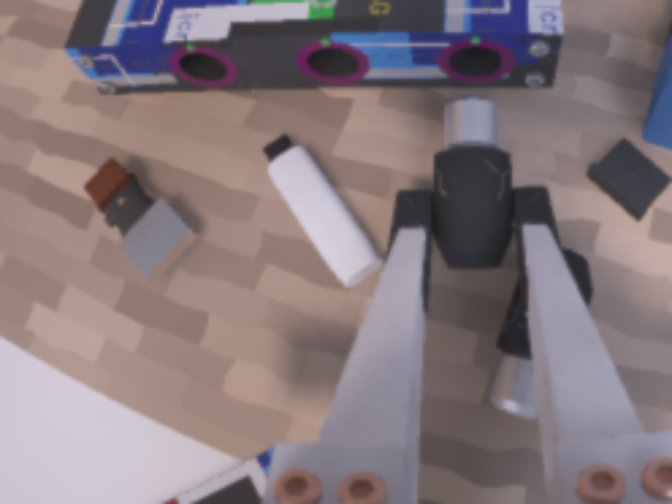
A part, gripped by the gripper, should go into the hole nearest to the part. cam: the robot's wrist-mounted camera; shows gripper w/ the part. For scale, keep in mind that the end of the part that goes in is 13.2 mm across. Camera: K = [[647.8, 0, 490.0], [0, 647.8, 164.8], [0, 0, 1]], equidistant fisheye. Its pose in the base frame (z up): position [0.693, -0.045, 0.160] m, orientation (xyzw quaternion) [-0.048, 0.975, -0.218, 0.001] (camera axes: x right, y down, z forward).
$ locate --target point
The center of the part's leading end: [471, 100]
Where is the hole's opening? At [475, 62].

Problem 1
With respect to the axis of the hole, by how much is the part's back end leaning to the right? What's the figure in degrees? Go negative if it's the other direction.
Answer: 1
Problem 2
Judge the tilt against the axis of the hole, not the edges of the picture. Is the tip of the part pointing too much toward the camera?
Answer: Yes
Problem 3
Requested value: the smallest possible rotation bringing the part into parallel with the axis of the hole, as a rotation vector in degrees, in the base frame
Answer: [11, 1, -1]
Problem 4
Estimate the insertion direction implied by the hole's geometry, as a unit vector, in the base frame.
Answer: [0.10, -1.00, 0.00]
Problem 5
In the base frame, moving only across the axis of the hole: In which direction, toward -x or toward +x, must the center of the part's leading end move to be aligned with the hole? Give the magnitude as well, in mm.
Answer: 0.9 mm -x
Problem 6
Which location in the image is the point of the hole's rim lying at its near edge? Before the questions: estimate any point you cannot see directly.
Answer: [476, 46]
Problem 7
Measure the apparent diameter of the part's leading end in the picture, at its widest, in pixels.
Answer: 38
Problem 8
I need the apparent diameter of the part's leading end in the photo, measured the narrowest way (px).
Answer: 13
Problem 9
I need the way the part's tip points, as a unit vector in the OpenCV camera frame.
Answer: [-0.01, -0.97, 0.24]
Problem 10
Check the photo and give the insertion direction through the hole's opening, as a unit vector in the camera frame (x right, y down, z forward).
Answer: [-0.01, -0.91, 0.42]
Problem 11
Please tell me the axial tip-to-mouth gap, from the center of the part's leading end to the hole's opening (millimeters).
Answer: 12.6
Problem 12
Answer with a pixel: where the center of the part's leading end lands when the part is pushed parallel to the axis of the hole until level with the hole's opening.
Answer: [472, 57]
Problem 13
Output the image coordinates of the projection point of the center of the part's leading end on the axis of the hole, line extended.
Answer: [475, 104]
